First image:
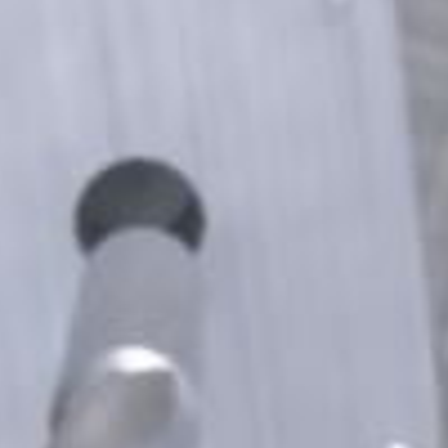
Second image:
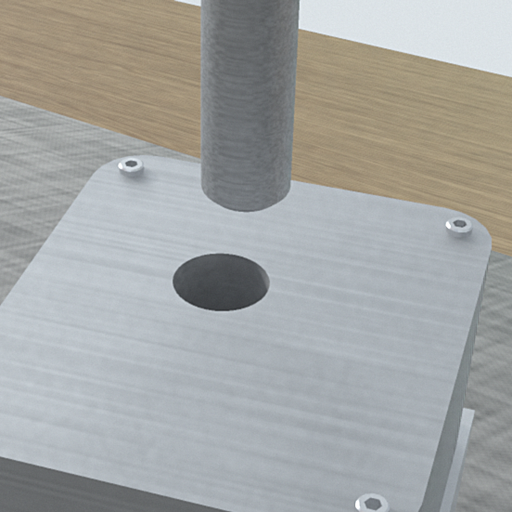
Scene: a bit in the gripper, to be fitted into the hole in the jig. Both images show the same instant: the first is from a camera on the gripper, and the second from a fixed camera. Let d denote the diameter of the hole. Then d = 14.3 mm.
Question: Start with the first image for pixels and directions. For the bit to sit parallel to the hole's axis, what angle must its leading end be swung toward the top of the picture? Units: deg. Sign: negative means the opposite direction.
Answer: 0
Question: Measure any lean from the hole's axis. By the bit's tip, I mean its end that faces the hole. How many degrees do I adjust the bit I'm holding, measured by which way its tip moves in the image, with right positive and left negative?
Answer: -2°
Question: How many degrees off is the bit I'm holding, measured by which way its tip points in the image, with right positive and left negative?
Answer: 2°
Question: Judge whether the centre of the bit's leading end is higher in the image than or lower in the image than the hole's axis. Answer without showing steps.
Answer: Lower
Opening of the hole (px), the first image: [139, 223]
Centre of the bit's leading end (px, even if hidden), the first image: [142, 285]
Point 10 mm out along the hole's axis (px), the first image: [141, 240]
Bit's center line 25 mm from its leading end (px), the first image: [135, 342]
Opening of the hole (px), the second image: [221, 281]
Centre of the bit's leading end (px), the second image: [245, 191]
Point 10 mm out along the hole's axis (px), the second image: [222, 224]
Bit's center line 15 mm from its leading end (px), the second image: [247, 96]
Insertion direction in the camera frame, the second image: [-0.01, 0.77, 0.63]
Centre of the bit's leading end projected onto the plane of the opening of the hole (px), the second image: [241, 287]
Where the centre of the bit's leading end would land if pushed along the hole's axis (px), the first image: [139, 253]
